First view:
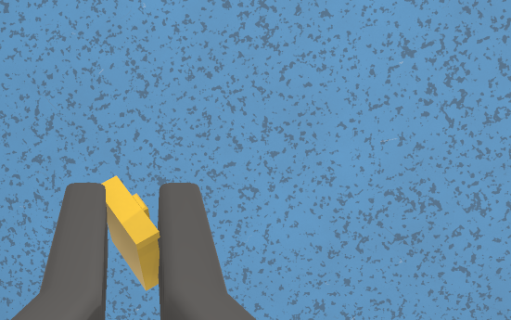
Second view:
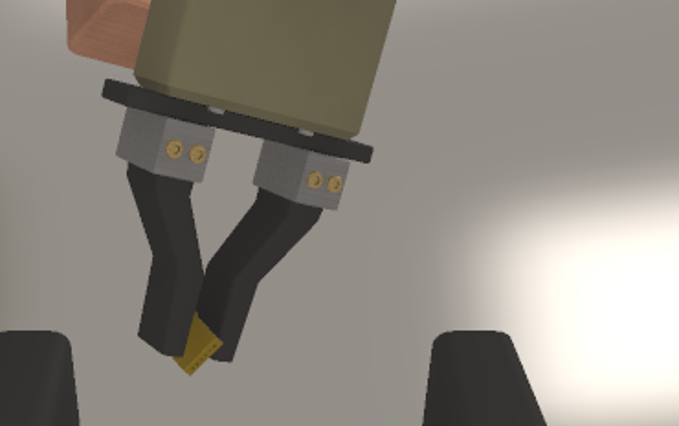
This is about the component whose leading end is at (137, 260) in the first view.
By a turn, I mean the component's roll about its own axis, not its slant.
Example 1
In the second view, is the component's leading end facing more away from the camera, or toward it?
toward
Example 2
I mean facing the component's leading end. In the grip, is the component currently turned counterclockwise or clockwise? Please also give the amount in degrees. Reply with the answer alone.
29.9 degrees clockwise
